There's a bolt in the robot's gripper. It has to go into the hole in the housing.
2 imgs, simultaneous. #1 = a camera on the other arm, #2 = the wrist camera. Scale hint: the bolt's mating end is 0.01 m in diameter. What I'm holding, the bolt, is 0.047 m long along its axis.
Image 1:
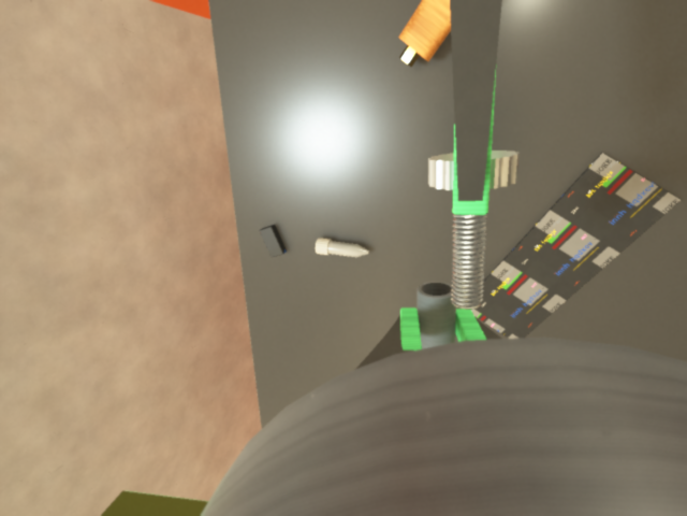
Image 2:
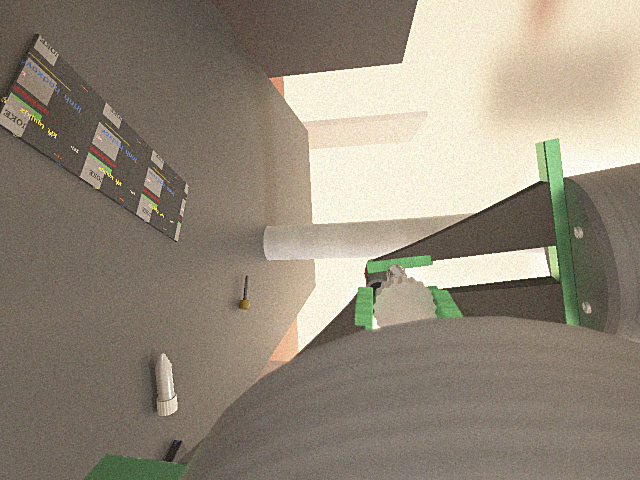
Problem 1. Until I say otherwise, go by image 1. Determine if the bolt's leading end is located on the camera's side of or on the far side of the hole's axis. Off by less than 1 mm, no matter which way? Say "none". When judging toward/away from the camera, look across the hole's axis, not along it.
camera's side
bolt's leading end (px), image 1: (466, 302)
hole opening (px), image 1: (436, 288)
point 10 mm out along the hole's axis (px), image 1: (436, 263)
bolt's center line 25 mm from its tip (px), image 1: (469, 230)
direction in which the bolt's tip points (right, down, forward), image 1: [0.09, 0.93, 0.36]
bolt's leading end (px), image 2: (395, 272)
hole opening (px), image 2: (378, 291)
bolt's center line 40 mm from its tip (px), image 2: (402, 304)
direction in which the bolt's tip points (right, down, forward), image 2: [0.16, -0.22, 0.96]
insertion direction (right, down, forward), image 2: [0.16, -0.22, 0.96]
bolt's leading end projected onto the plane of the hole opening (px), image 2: (395, 272)
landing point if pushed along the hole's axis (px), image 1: (466, 303)
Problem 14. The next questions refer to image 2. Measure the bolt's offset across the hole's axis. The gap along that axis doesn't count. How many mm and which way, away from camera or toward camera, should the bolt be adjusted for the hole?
9.6 mm away from the camera.
